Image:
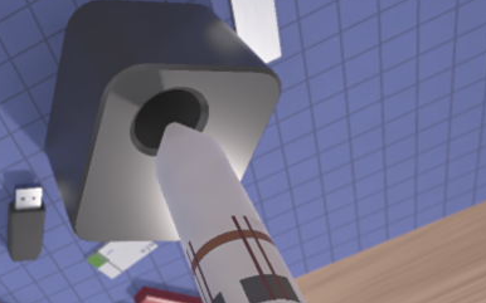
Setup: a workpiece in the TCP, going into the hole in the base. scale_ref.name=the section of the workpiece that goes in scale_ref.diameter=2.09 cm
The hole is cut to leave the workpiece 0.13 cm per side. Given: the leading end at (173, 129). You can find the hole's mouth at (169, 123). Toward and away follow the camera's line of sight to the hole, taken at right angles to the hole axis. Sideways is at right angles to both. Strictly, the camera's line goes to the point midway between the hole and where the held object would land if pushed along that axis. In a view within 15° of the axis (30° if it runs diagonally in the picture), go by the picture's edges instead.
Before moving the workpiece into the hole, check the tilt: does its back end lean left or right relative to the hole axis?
left

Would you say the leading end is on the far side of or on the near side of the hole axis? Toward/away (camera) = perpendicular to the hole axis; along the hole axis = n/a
near side

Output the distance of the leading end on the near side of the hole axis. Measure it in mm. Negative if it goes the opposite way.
1.0

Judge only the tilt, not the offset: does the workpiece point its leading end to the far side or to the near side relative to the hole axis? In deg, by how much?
far side, 4 degrees

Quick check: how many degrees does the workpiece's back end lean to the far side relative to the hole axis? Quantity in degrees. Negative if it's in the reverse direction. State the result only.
-4
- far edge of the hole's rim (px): (183, 144)
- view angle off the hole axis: 40 degrees
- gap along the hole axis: 5.1 mm
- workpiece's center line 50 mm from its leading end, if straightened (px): (237, 228)
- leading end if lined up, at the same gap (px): (174, 131)
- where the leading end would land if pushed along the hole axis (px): (167, 121)
